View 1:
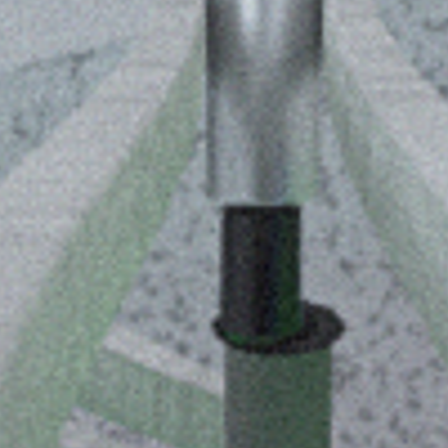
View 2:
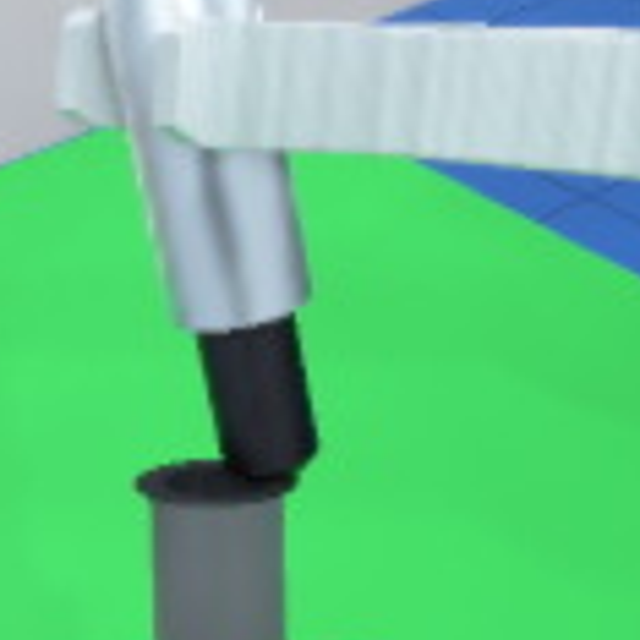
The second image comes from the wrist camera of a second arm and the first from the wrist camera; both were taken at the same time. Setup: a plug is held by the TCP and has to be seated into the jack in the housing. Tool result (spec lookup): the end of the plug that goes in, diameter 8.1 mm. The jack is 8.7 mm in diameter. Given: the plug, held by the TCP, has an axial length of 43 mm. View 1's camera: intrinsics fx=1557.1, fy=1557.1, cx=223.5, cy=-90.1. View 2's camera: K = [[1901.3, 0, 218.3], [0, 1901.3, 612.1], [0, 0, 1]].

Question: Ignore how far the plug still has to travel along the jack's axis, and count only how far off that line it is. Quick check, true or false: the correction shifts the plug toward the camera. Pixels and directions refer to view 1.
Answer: False
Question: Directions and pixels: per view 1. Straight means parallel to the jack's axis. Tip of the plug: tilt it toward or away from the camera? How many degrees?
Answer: Away, 11°
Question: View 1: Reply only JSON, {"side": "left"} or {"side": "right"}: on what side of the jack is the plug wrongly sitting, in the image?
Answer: {"side": "left"}
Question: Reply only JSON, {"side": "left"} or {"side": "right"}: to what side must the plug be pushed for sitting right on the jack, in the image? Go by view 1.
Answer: {"side": "right"}
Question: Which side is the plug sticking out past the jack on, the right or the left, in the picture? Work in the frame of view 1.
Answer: left
